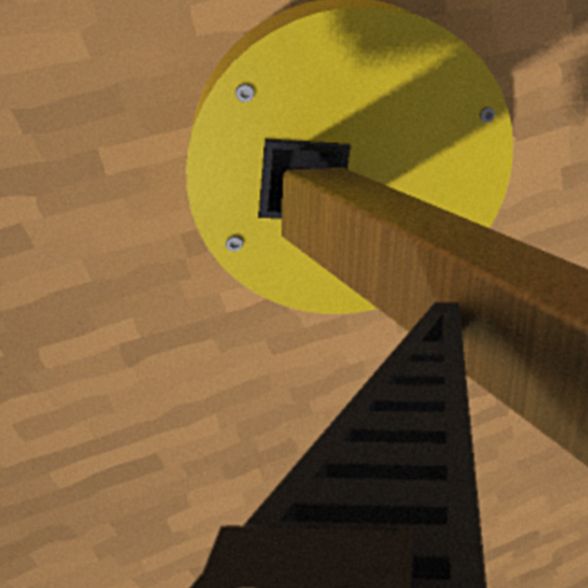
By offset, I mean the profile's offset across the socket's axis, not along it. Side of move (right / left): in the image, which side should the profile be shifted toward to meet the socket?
Left
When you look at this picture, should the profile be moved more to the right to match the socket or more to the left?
left
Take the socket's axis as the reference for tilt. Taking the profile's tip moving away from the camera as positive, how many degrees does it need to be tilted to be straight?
-4°
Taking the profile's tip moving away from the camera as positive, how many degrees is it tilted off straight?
4°
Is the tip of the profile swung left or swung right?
It's swung left.
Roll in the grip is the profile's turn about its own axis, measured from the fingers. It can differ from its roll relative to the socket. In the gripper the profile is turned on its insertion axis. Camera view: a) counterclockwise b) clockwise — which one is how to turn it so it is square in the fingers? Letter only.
a
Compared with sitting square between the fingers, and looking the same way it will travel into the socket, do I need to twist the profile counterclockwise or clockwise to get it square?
counterclockwise
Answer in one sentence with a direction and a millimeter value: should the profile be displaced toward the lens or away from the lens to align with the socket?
It should be displaced 3.1 mm toward the lens.
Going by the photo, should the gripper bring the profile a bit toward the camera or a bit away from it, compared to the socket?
A bit toward the camera, 3.1 mm.
